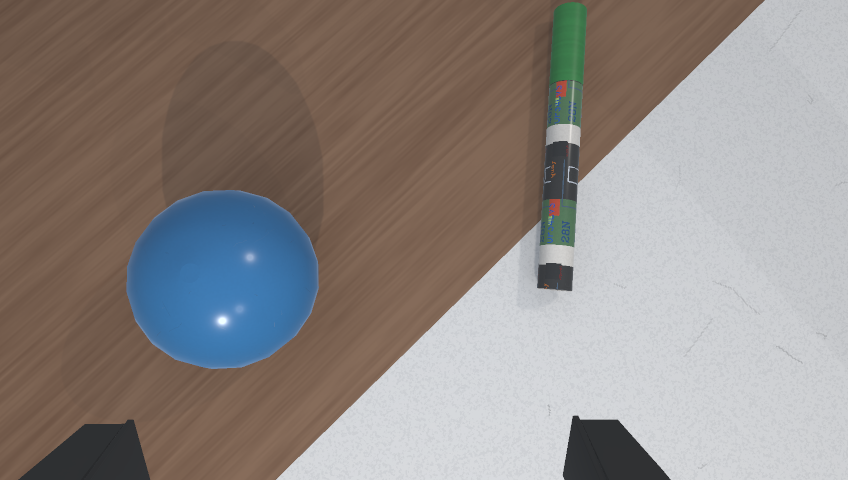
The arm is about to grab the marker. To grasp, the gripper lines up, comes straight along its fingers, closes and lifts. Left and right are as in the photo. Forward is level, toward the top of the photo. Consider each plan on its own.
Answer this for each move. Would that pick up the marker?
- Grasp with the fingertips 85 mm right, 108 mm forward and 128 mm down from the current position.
Yes.
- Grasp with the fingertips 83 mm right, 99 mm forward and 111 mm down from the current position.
No.
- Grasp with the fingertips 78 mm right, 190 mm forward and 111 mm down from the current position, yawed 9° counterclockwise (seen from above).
No.
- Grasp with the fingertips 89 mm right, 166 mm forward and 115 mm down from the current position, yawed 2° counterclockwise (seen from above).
No.
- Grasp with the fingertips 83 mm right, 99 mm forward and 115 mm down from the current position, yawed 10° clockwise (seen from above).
No.
